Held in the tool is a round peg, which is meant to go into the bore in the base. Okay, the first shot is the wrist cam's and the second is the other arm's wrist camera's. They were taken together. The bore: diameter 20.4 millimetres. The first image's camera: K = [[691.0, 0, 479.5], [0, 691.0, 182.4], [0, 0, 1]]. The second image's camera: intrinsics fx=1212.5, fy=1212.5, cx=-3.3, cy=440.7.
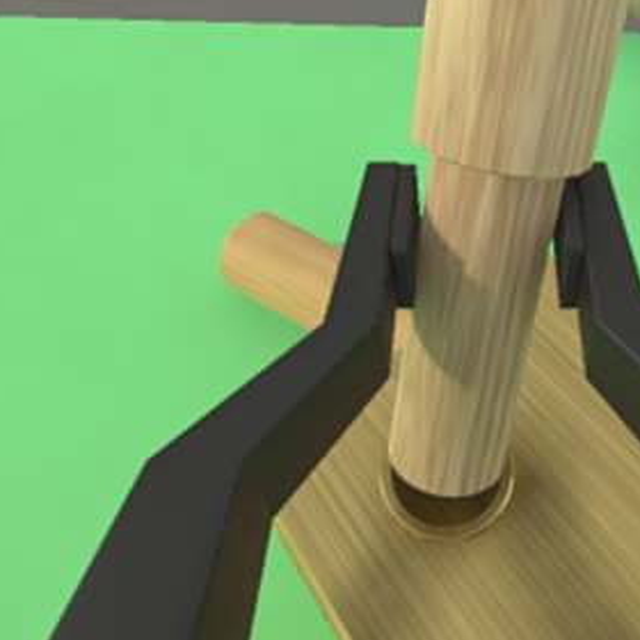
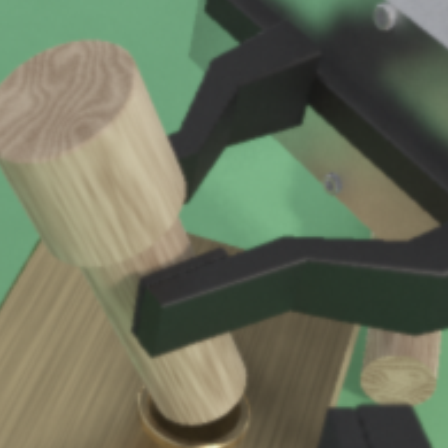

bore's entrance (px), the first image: [447, 467]
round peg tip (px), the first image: [446, 452]
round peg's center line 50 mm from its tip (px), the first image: [494, 184]
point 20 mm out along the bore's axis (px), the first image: [444, 415]
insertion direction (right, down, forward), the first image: [-0.02, 0.71, 0.71]
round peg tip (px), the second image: [199, 384]
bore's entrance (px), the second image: [194, 405]
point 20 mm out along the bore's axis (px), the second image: [210, 340]
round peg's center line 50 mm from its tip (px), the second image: [123, 230]
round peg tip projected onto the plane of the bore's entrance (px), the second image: [194, 405]
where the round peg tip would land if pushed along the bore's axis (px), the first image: [447, 467]
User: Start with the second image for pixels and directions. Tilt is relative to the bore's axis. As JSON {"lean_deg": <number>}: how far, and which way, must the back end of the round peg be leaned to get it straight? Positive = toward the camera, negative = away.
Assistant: {"lean_deg": -12}
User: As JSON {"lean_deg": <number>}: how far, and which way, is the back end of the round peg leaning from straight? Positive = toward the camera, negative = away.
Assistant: {"lean_deg": 12}
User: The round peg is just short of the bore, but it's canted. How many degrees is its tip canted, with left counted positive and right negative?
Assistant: -24°
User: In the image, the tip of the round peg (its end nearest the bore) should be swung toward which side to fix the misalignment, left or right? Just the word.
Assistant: left
